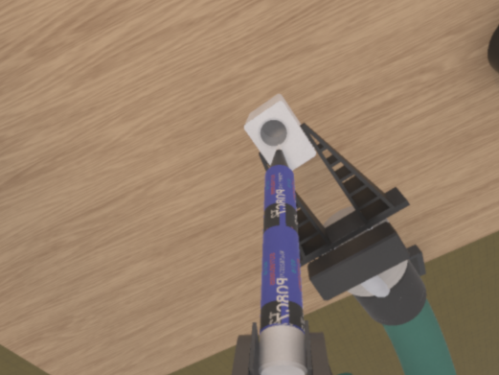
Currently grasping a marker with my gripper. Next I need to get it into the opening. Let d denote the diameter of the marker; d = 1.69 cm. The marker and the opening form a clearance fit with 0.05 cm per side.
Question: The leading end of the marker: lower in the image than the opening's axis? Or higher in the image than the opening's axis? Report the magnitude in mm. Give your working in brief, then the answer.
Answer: Leading end at (278, 145), opening at (273, 133)
Gap along the axis ≈ 5.1 mm
Pushed straight in, it lands at (278, 143)
Its miss has a component of 10.0 px toward the bottom of the picture
Scale that way ≈ 1.49 px/mm
Offset = 10.0 / 1.49 = 6.7 mm
So: 6.7 mm lower

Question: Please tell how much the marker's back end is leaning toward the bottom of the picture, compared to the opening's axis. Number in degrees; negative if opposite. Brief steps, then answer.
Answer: Leading end at (278, 145)
50 mm back along its center line: (279, 197)
If it were straight, that would be at (280, 167)
The difference has a component of 31.2 px toward the bottom of the picture
At about 1.79 px/mm, that's 31.2 / 1.79 = 17.4 mm
Its back end leans asin(17.4 / 50) = 20° that way, so its leading end points toward the top of the picture
So: 20

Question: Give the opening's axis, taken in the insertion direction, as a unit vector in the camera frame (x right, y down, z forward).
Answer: [0.02, -0.32, 0.95]

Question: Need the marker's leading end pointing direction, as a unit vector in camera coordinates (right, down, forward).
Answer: [0.02, -0.63, 0.77]

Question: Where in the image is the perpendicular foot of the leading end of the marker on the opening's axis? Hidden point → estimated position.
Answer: (273, 135)
